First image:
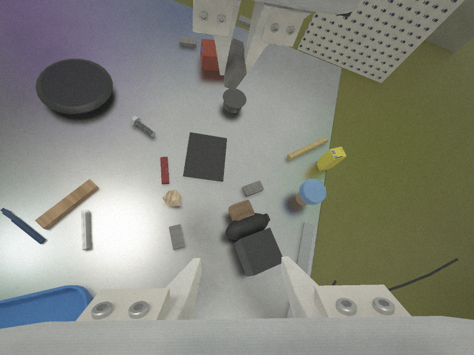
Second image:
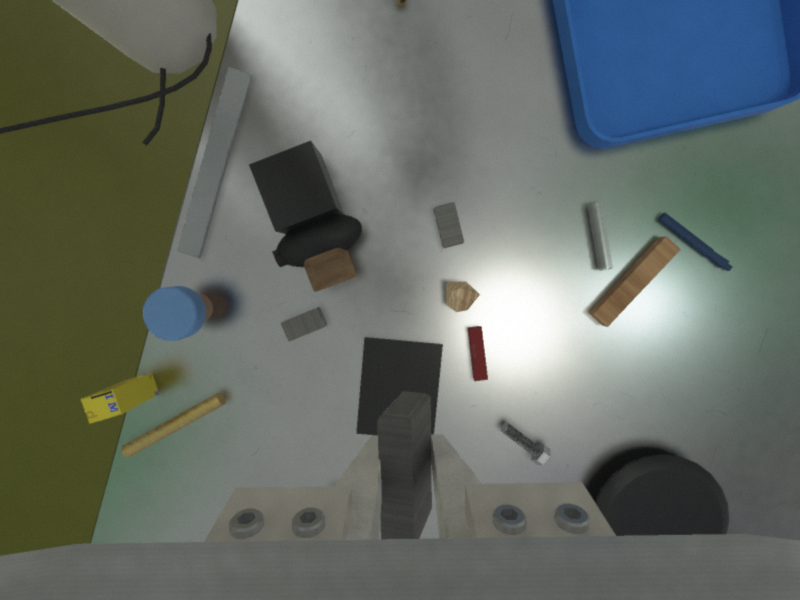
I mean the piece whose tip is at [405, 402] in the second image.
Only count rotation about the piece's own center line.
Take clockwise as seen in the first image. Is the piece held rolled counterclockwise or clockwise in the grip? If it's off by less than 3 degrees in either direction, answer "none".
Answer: clockwise

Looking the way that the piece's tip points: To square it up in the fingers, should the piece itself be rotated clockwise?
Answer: yes

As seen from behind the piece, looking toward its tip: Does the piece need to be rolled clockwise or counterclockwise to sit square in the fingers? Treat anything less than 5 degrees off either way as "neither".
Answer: clockwise

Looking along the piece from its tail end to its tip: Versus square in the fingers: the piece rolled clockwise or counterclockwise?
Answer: counterclockwise
